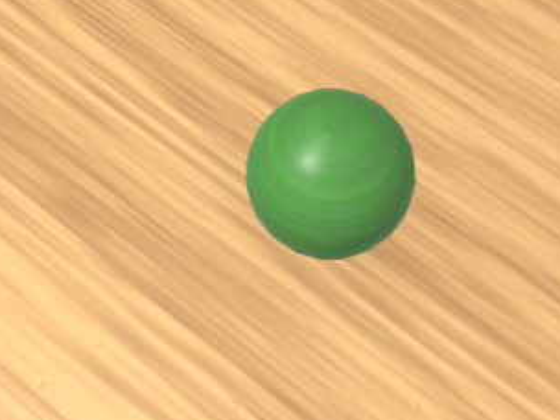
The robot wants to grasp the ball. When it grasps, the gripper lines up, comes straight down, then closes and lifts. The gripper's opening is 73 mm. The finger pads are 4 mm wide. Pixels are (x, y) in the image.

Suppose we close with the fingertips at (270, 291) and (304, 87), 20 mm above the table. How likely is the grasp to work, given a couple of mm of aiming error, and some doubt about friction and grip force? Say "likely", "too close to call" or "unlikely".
too close to call
